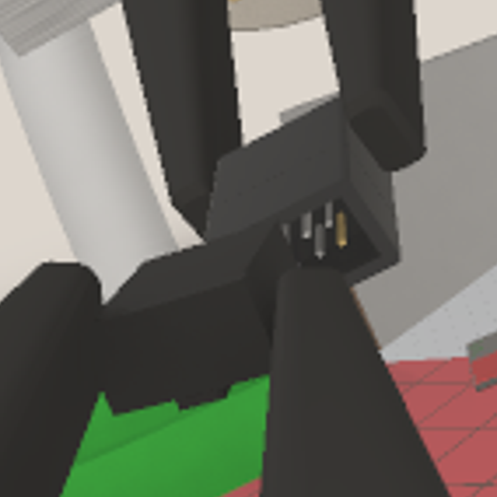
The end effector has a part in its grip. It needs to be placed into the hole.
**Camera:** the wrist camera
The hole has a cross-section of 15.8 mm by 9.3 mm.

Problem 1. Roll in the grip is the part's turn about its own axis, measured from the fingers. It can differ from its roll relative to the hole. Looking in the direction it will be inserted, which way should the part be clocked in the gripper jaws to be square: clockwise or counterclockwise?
Clockwise

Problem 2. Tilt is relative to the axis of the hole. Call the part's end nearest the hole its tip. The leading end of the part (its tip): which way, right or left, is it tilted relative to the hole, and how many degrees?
Right, 9°

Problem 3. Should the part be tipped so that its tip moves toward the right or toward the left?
Its tip should move toward the left.

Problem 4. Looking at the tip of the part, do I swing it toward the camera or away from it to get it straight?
Toward

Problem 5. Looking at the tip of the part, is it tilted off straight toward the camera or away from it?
Away

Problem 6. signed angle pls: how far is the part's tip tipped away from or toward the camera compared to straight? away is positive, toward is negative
+12°

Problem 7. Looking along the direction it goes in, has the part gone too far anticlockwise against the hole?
No

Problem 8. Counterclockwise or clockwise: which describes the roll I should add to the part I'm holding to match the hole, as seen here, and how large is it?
Counterclockwise, 8°.

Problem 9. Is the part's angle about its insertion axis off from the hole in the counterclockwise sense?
No.

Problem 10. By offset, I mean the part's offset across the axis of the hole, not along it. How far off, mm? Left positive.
7.9 mm

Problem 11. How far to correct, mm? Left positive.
-7.9 mm

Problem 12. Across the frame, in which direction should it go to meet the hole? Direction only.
right

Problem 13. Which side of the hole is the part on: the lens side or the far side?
the lens side

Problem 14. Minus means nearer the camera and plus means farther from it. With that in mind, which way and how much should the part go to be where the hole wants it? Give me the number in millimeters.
+6.4 mm
